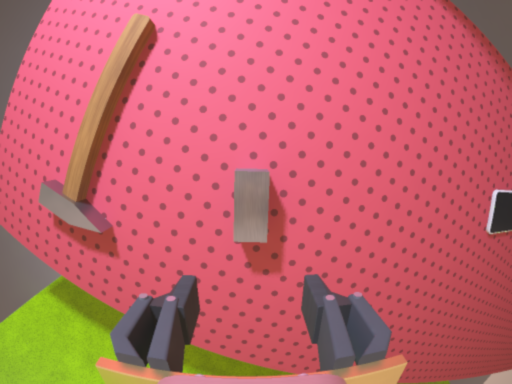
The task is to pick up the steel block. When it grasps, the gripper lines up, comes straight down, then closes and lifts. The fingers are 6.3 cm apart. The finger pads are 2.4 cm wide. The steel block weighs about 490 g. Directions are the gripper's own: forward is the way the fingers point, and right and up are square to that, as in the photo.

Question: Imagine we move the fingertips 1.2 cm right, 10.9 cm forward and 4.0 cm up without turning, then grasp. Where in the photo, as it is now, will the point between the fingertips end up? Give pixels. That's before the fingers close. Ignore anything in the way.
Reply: (261, 195)

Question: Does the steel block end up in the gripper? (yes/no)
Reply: yes
